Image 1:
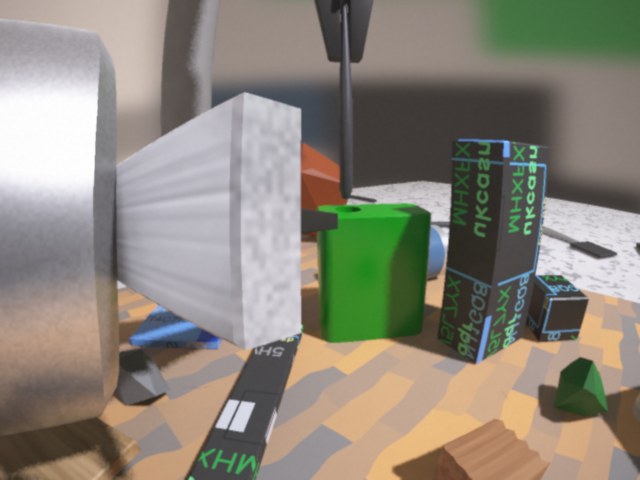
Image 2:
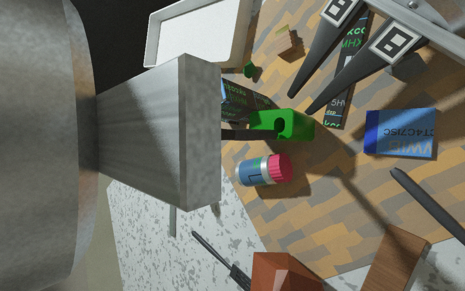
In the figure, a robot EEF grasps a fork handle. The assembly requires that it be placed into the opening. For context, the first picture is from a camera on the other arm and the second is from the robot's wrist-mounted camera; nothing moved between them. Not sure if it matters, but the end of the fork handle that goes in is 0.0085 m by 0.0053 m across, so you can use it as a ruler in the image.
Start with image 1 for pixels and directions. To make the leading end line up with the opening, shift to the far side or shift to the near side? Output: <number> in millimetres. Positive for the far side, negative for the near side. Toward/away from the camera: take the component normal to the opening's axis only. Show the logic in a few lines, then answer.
Image 1: leading end at [345, 198], opening at [347, 209]
Image 2: leading end at [276, 134], opening at [279, 125]
Let g be the gap along the axis, d the offset away from image 1's camera, and s the offset to the right in image 1
s ≈ -0.9 mm
In image 1 it looks 4.6 mm out along the axis: 0.98 g + 0.18 d = 4.6
In image 2 it looks 8.4 mm across the axis (down is positive): 1.0 d + 0.08 s = 8.4
Solving: g = 3.1 mm, d = 8.5 mm
Answer: -8.5
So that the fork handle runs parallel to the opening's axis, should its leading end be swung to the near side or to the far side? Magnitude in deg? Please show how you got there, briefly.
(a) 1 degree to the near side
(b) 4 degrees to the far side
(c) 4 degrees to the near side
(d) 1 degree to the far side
If it were straight, the fork handle would be seen about 81° from end-on
It's seen about 85° from end-on
Its tail end leans 85 - 81 = 4° to the far side, so its leading end points to the near side
Answer: b
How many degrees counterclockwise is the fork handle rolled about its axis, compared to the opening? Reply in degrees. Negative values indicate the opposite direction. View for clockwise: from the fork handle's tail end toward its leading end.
0
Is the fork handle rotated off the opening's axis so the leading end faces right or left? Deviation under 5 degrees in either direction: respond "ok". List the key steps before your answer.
Leading end at [345, 198]
50 mm back along its center line: [345, 85]
If it were straight, that would be at [343, 83]
The difference has a component of 1.8 px right
At about 2.34 px/mm, that's 1.8 / 2.34 = 0.8 mm
Its tail end leans asin(0.8 / 50) = 1° that way, so its leading end points left
Answer: ok
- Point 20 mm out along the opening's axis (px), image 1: [347, 160]
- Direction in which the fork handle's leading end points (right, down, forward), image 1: [0.00, 0.98, 0.20]
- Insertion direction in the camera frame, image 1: [0.03, 0.96, 0.27]
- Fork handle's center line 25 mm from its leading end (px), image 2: [260, 134]
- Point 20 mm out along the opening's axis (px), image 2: [267, 122]
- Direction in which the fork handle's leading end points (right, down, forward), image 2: [0.67, -0.04, 0.74]
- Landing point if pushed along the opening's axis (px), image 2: [278, 135]
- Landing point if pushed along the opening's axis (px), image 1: [345, 205]
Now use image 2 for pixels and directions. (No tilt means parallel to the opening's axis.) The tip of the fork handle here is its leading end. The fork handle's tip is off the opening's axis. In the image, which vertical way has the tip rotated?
Up
